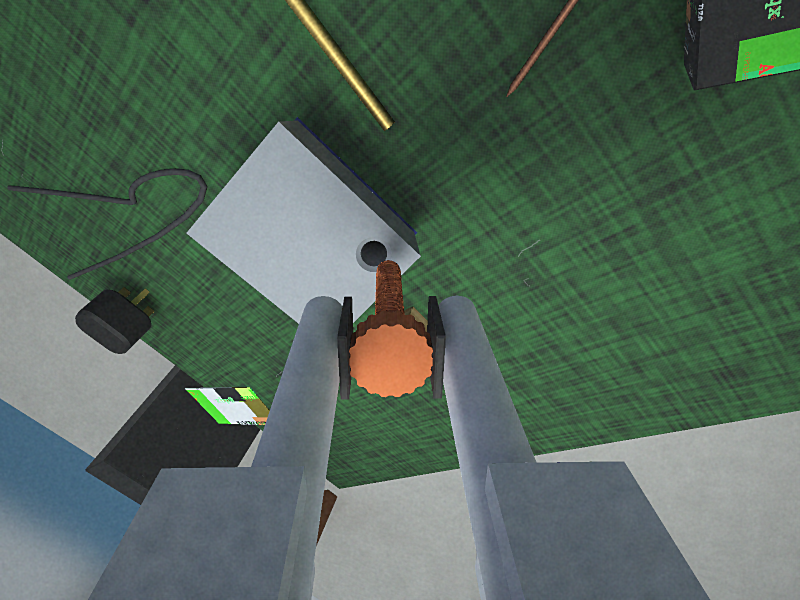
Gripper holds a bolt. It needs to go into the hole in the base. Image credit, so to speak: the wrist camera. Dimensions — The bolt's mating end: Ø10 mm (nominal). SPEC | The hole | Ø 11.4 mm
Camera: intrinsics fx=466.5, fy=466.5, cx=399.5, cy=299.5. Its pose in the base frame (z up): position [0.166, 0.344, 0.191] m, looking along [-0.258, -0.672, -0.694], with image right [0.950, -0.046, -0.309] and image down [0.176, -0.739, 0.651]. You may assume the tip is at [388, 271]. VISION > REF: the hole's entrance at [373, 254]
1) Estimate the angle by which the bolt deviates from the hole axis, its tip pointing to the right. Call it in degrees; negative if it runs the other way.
0
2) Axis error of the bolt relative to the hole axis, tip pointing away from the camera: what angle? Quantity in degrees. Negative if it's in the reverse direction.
-4
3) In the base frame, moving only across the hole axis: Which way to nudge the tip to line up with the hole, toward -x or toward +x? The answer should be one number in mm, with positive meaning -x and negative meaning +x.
5.9
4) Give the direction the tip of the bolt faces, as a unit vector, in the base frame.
[-0.34, -0.28, -0.90]
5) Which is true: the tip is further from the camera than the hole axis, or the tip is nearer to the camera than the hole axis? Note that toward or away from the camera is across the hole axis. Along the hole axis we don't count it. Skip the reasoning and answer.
further
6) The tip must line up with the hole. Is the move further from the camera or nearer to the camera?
nearer
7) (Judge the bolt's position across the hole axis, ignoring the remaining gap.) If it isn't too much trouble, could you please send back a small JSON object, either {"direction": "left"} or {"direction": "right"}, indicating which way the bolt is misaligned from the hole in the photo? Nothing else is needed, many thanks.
{"direction": "right"}
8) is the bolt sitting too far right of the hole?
yes
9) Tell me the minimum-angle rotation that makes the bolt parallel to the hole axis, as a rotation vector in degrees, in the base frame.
[-4, 0, 1]
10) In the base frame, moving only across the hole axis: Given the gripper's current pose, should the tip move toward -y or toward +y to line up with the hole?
+y
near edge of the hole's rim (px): [373, 241]
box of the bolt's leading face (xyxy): [376, 259, 400, 281]
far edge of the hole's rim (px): [373, 267]
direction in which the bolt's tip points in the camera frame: [-0.03, -0.44, 0.90]
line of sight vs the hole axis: 16 degrees
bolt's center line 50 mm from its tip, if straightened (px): [390, 322]
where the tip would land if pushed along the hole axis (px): [388, 262]
